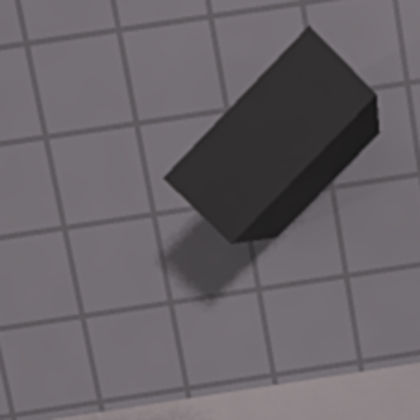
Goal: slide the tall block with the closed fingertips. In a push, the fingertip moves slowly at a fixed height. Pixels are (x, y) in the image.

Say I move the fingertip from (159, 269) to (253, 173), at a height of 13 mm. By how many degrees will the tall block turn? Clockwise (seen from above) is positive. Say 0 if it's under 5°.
16
